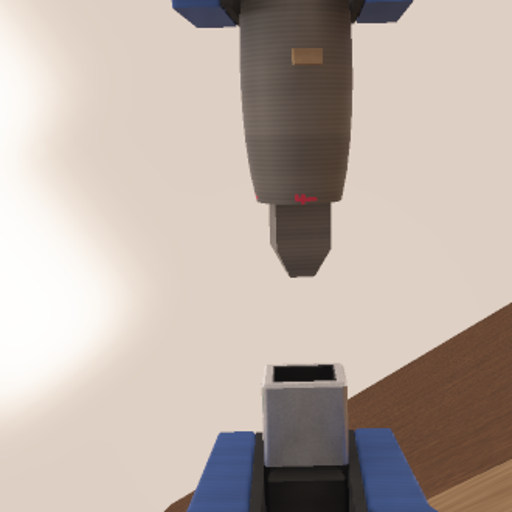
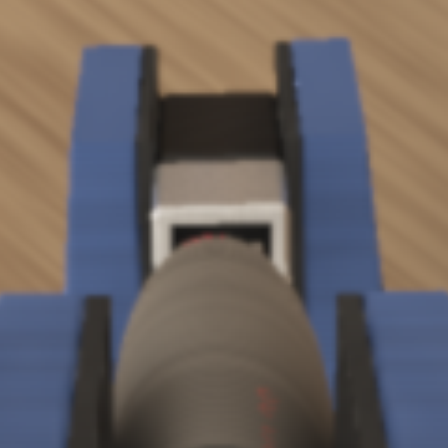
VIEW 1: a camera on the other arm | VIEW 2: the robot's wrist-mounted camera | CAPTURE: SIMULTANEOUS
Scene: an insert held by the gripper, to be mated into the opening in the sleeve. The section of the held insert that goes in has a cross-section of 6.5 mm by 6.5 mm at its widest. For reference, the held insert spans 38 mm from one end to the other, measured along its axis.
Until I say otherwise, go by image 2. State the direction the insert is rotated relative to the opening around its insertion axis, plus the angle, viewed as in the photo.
counterclockwise, 8°
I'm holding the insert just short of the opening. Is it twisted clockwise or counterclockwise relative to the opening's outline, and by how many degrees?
Counterclockwise, 8 degrees.
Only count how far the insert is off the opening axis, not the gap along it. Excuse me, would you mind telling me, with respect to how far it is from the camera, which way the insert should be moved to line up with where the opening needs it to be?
Farther from the camera
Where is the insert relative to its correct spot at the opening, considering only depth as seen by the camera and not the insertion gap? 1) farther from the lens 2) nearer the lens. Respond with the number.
2
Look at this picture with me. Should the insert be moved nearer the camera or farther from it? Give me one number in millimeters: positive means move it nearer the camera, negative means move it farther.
-4.2 mm
